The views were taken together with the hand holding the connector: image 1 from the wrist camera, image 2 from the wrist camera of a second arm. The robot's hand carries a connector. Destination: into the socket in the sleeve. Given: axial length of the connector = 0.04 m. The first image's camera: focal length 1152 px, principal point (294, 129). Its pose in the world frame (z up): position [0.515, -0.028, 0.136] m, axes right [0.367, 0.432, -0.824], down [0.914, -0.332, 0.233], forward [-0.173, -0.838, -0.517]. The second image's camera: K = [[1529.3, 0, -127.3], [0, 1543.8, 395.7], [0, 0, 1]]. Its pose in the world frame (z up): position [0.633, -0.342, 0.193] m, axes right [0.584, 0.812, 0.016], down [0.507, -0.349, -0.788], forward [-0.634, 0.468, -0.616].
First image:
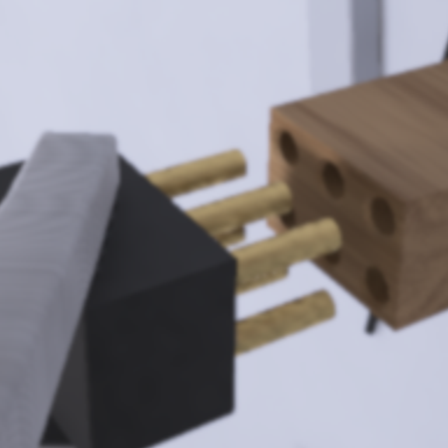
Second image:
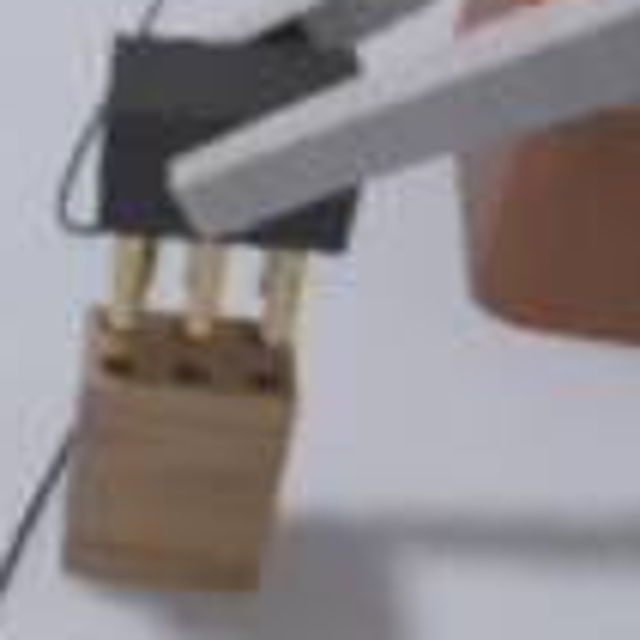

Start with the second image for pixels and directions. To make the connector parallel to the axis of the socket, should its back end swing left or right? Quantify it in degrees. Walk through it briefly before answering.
Leading end at (197, 306)
30 mm back along its center line: (226, 141)
If it were straight, that would be at (226, 141)
The difference has a component of 0.0 px left
At about 6.78 px/mm, that's 0.0 / 6.78 = 0.0 mm
Its back end leans asin(0.0 / 30) = 0° that way
Answer: 0°
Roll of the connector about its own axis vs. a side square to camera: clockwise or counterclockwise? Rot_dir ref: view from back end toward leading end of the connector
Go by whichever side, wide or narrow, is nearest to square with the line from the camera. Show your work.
Across its leading end, its midline runs from (113, 298) to (283, 314)
Square to the camera, that would run from (114, 293) to (283, 320)
So it's rolled about 7° counterclockwise
Answer: Counterclockwise
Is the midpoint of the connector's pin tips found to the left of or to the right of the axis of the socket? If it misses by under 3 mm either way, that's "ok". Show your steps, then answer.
Leading end at (197, 306), socket at (190, 349)
Gap along the axis ≈ 8.5 mm
Pushed straight in, it lands at (190, 349)
Its miss has a component of 0.0 px left
Scale that way ≈ 6.14 px/mm
Offset = 0.0 / 6.14 = 0.0 mm
Answer: ok
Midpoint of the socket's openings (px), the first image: (327, 215)
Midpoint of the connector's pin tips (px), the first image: (281, 231)
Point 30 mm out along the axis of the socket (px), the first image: (154, 273)
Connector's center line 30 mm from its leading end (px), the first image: (98, 292)
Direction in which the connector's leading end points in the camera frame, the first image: [0.82, -0.23, 0.52]
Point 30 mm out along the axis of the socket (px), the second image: (218, 190)
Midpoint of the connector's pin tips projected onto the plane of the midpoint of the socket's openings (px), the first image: (327, 215)
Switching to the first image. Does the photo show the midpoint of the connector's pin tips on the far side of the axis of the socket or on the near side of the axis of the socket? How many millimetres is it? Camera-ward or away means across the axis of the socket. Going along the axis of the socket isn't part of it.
0.0 mm
